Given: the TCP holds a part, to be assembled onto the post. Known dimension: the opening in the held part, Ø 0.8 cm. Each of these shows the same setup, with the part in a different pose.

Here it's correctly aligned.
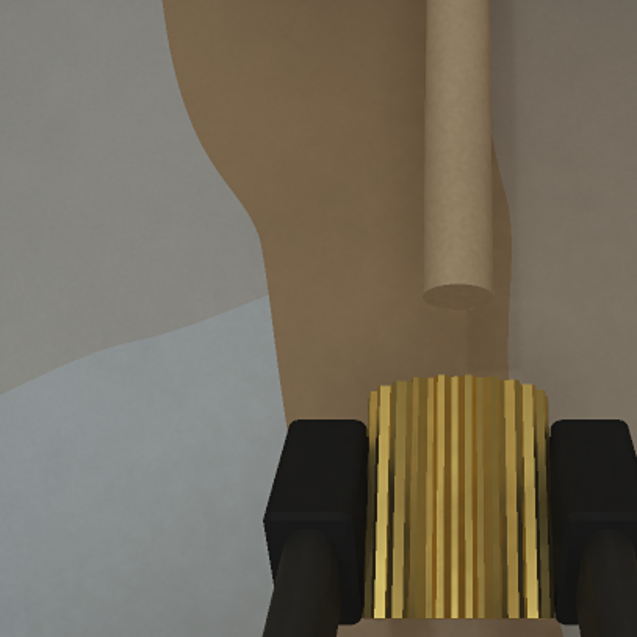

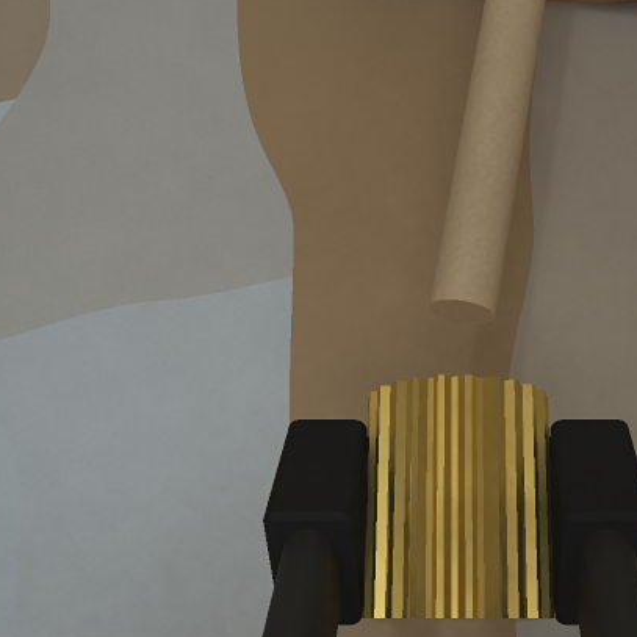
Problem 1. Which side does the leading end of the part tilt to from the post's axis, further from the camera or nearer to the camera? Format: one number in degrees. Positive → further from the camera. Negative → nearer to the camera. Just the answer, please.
+1.0

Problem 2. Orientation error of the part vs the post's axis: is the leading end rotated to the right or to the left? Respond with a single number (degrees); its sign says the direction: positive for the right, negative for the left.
-9.2

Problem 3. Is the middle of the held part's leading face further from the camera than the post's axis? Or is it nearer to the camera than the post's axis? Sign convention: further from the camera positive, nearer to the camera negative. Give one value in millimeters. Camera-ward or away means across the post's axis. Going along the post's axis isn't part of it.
-5.3
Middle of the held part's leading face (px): (458,399)

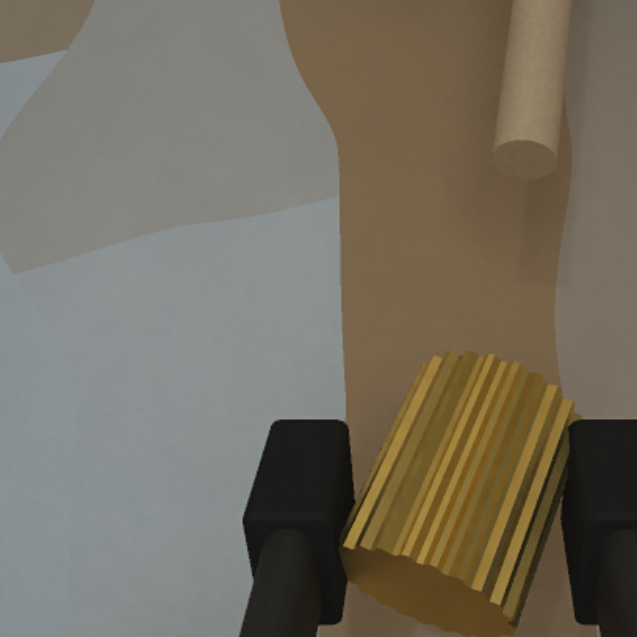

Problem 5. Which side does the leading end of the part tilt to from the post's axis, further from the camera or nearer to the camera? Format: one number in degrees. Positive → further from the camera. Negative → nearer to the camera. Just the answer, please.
+10.8

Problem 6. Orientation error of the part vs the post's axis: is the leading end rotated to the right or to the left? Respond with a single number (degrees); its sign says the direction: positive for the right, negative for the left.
+13.8

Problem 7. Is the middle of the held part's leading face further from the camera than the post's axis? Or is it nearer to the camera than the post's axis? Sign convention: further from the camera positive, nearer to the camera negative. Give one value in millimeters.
+2.2
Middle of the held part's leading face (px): (499,405)

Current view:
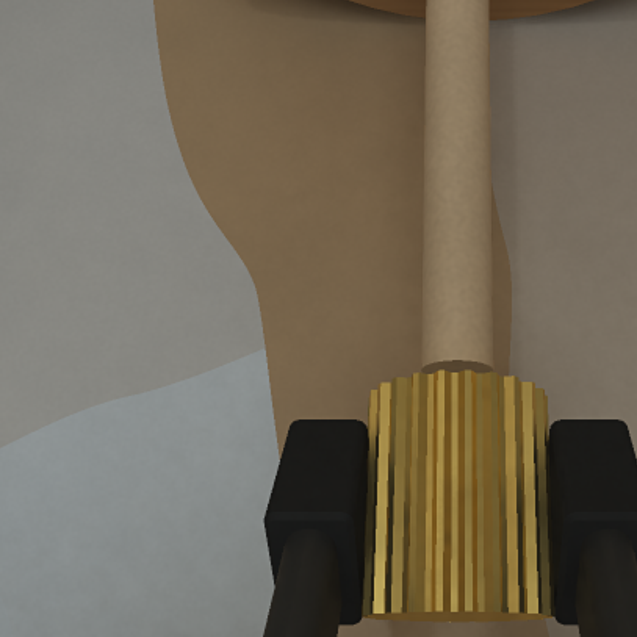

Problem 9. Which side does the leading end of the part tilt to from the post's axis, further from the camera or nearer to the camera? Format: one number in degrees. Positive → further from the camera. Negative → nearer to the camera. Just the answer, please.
+2.7

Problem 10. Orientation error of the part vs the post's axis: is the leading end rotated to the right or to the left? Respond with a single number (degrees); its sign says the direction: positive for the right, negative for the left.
+0.1

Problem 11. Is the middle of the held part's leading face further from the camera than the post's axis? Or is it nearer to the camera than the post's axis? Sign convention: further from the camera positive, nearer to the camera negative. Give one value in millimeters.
0.0
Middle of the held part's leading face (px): (458,399)

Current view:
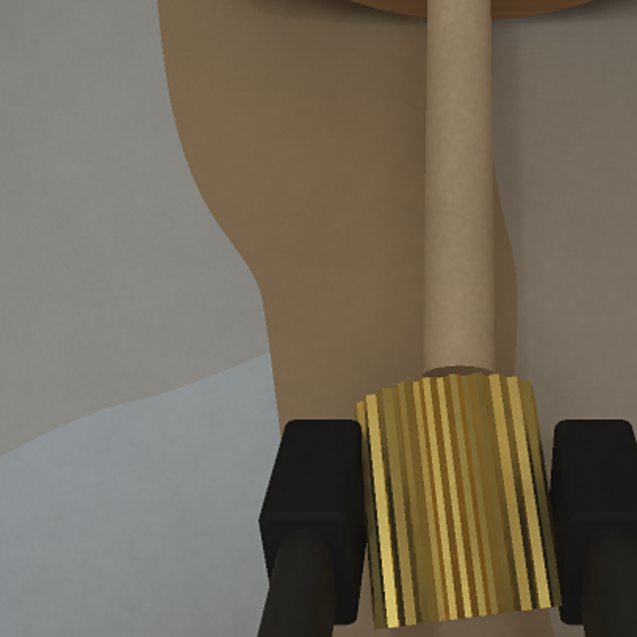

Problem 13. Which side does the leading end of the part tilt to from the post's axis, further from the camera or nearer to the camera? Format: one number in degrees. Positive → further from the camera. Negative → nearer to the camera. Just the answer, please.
0.0

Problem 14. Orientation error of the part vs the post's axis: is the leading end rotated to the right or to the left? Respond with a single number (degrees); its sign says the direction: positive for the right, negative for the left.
-7.0

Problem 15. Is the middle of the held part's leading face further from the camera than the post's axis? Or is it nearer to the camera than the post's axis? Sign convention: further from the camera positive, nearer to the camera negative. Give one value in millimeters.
+0.2
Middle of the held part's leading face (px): (444,399)

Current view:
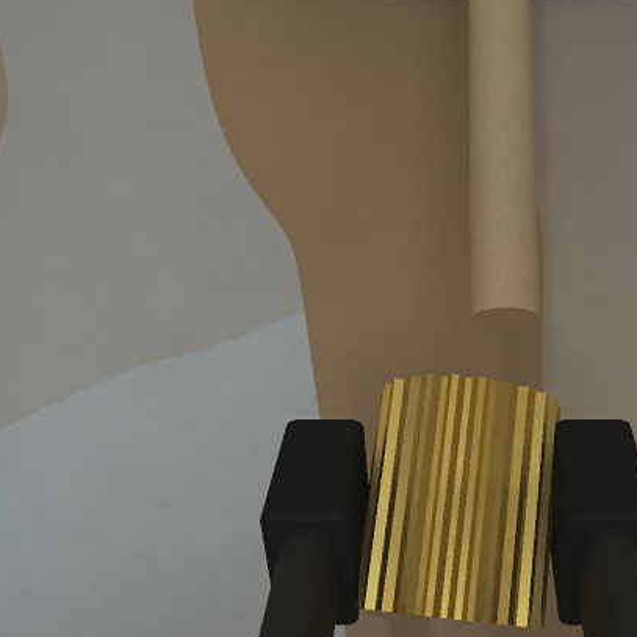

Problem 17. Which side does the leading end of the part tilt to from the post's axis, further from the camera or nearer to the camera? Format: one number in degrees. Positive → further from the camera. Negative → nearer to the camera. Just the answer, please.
-0.3

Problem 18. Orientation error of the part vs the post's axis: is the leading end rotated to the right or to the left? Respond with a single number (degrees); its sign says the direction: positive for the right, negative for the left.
+6.1

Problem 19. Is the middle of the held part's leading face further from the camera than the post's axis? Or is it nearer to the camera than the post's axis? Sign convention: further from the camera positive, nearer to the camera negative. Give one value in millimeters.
-2.1
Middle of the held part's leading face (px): (471,399)

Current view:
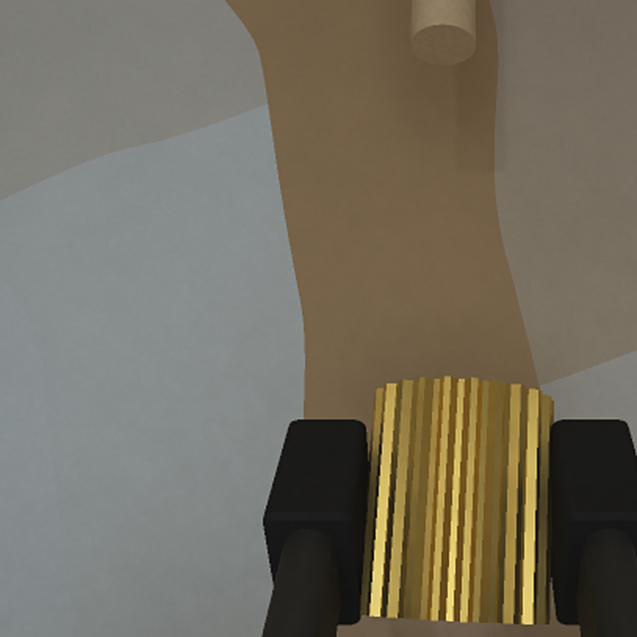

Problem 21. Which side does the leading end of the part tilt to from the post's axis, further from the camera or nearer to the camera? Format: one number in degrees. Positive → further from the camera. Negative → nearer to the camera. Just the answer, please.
+0.2

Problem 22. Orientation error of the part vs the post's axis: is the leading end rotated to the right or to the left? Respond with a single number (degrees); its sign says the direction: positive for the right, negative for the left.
+2.8

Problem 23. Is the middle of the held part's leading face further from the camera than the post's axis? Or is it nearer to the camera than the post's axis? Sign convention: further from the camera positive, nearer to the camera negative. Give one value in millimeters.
+0.2
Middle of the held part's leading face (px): (464,399)

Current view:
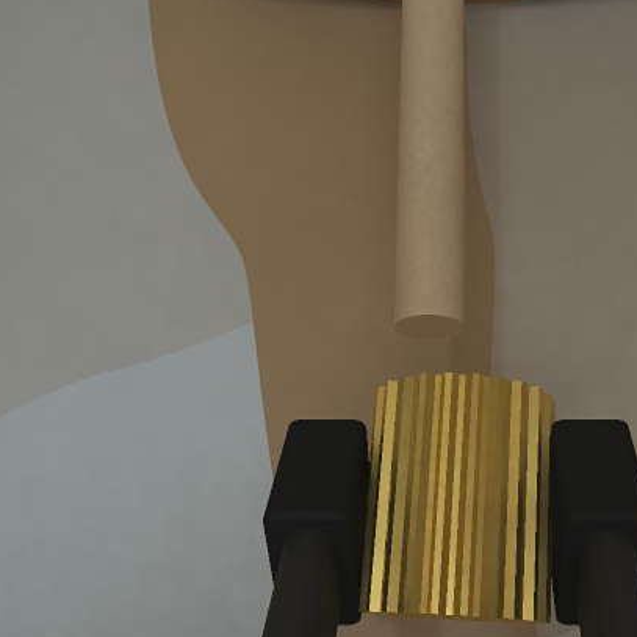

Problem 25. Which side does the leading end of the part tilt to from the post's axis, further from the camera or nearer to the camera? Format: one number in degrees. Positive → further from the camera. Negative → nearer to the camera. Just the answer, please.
+0.2

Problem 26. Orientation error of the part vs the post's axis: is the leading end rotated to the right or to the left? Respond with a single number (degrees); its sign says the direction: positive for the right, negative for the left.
+3.1

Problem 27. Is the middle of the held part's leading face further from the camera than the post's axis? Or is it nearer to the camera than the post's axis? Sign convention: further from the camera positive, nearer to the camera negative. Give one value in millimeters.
-0.8
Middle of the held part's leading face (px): (465,399)
